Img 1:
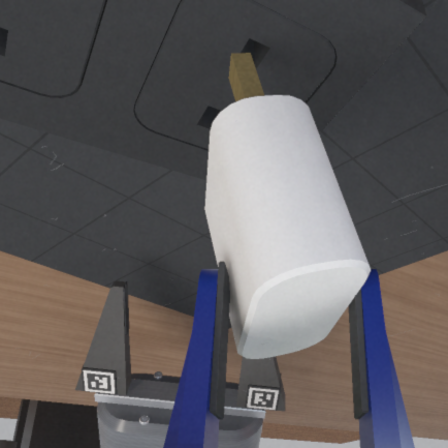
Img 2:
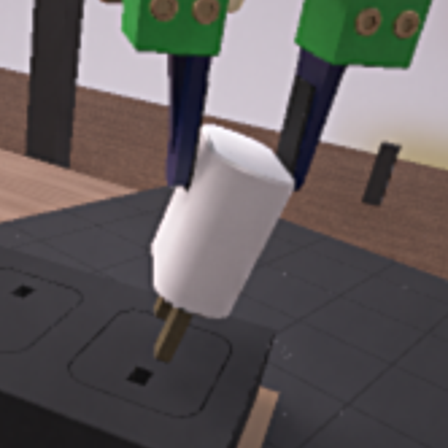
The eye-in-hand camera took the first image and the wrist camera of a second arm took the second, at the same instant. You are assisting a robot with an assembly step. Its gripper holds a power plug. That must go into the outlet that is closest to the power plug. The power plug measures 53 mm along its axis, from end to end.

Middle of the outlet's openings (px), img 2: (154, 356)
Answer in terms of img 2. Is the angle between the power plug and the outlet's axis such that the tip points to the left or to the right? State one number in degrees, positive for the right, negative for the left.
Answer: -13
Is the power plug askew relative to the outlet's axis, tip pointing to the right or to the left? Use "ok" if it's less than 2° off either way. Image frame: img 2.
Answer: Left
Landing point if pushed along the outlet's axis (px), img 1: (234, 83)
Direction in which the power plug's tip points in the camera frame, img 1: [-0.26, -0.86, 0.44]
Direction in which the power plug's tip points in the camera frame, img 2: [-0.33, 0.83, 0.45]
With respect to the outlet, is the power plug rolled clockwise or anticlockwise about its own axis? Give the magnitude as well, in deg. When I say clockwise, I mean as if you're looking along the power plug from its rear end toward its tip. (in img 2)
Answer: 21° anticlockwise
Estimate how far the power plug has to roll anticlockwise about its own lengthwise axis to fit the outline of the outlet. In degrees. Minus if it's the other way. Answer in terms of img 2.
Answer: -21
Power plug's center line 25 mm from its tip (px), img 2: (197, 255)
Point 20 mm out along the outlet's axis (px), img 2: (166, 292)
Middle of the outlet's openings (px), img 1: (230, 89)
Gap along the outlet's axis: 6.3 mm
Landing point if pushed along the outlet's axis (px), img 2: (157, 353)
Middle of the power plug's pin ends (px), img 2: (161, 334)
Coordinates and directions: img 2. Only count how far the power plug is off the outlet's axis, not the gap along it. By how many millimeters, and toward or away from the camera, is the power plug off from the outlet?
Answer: 1.9 mm away from the camera.
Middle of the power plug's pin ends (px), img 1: (234, 103)
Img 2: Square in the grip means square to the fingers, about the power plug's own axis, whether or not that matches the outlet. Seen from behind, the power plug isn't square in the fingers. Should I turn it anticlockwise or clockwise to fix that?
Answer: anticlockwise
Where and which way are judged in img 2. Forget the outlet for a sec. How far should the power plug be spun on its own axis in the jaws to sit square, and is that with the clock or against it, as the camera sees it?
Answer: 11 degrees against the clock
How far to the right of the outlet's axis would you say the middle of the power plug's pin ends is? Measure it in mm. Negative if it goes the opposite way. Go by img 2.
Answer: +0.5
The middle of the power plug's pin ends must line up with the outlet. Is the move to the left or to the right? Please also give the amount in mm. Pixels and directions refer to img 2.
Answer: 0.5 mm left
